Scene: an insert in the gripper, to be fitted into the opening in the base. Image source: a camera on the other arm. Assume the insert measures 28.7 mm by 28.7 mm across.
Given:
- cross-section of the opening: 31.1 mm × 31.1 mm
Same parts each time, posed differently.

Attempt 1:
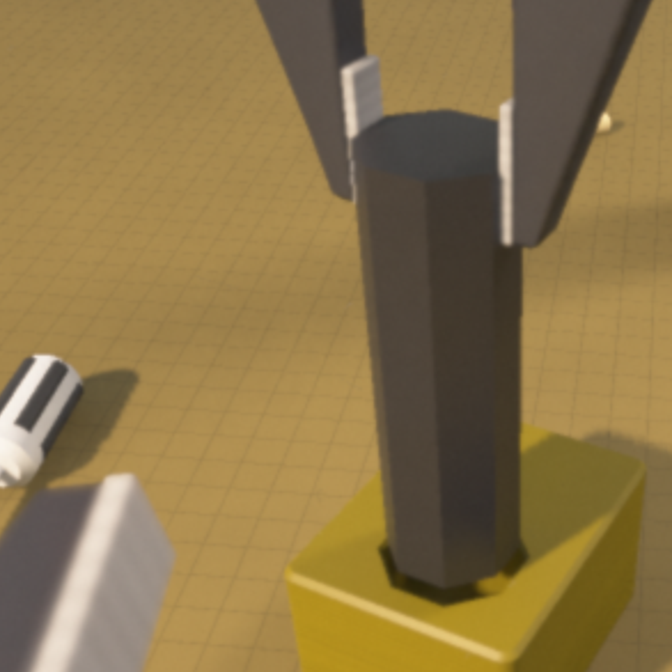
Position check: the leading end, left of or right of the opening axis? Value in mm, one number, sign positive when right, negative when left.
0
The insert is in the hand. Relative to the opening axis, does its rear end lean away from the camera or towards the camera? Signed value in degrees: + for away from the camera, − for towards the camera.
0
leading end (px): [453, 541]
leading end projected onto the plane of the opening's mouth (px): [453, 552]

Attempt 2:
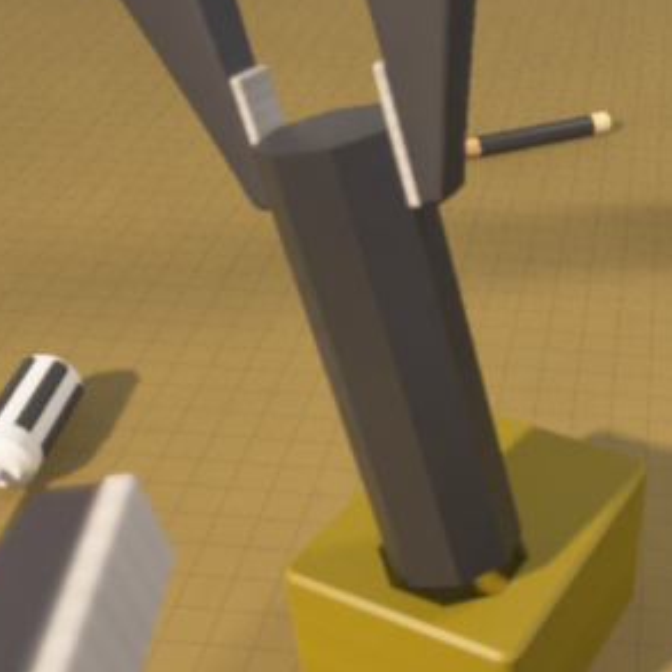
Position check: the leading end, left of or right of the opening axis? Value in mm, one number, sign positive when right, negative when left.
1
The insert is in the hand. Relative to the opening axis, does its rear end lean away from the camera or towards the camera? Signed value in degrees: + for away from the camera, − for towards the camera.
10
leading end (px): [456, 548]
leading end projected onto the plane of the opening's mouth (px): [456, 563]

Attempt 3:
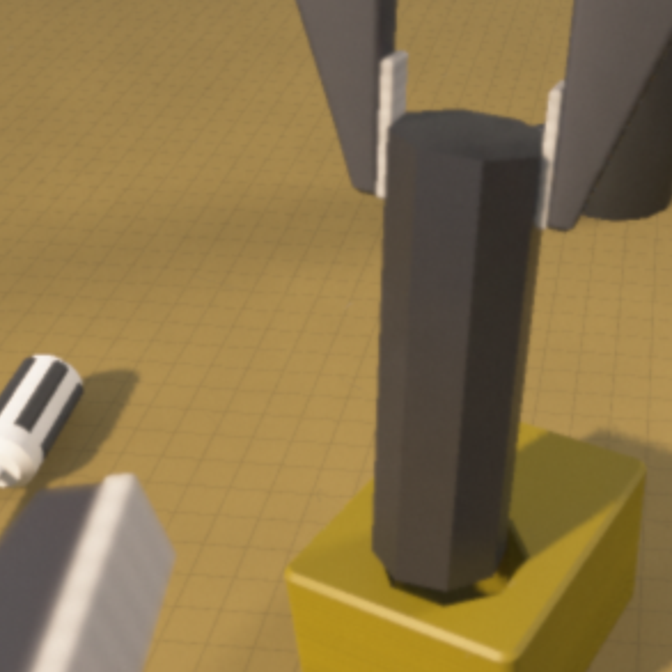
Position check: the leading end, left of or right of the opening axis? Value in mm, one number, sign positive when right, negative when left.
-3
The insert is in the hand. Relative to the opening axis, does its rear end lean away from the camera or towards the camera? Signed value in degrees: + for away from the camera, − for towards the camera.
6
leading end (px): [439, 549]
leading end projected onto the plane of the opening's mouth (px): [439, 557]

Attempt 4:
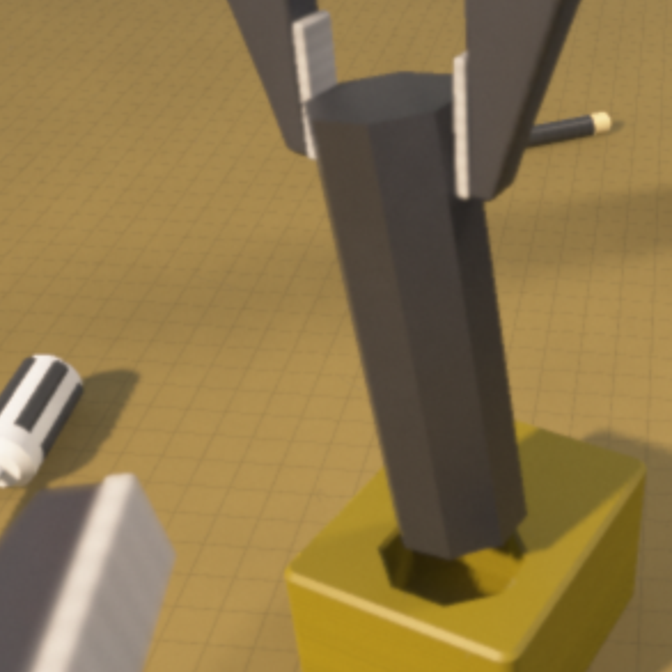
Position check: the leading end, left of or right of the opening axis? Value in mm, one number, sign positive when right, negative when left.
2
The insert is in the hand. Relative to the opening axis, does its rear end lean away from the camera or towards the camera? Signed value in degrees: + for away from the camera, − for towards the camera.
5
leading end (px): [461, 516]
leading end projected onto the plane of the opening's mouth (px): [461, 543]

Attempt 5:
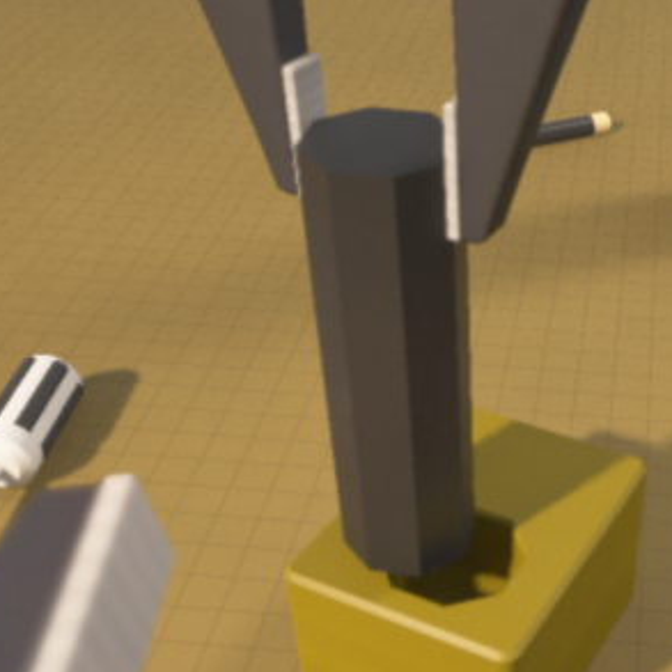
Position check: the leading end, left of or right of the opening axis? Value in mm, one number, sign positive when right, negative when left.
-10
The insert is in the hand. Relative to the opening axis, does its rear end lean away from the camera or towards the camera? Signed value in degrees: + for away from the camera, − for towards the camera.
0
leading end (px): [410, 532]
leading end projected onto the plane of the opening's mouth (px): [410, 537]

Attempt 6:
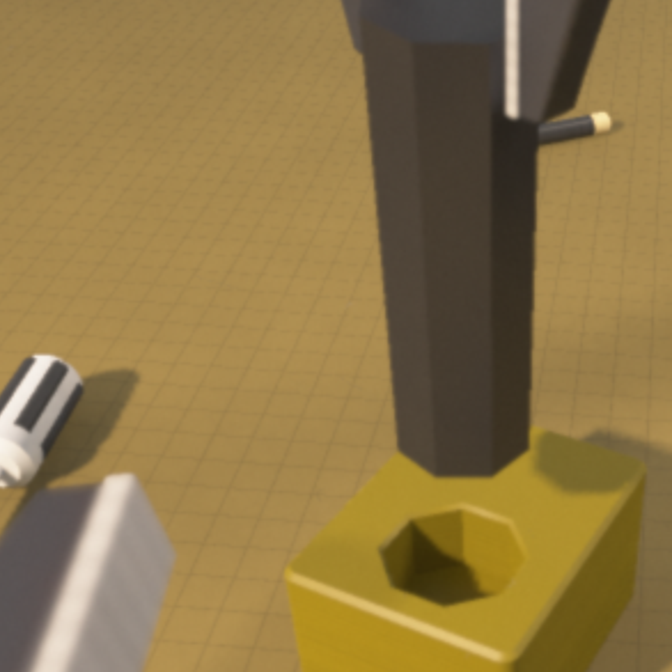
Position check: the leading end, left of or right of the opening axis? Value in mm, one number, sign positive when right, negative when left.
3
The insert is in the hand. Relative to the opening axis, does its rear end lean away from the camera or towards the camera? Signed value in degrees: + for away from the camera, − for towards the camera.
-7
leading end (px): [463, 431]
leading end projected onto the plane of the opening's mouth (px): [467, 531]

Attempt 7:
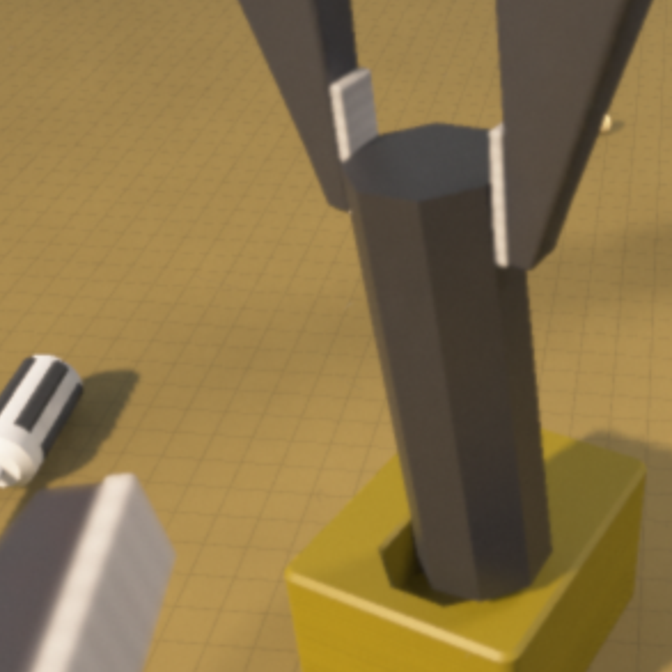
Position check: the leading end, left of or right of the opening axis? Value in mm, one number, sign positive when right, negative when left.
7
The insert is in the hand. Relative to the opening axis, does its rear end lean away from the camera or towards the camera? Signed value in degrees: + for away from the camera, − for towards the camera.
0
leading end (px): [485, 553]
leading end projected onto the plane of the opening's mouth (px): [485, 563]

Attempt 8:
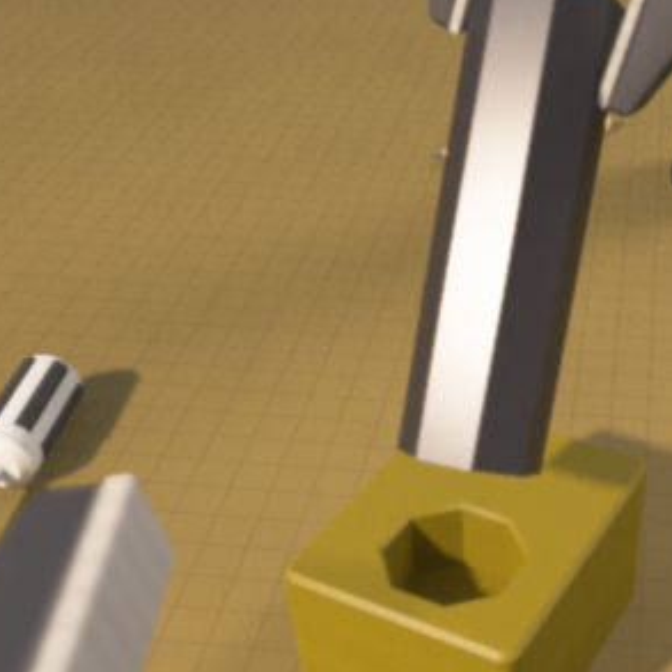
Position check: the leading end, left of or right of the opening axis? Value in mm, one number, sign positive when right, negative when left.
4
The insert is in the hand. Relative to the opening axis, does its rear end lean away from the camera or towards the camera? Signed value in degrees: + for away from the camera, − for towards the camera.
32
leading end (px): [469, 461]
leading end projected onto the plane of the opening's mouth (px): [472, 566]
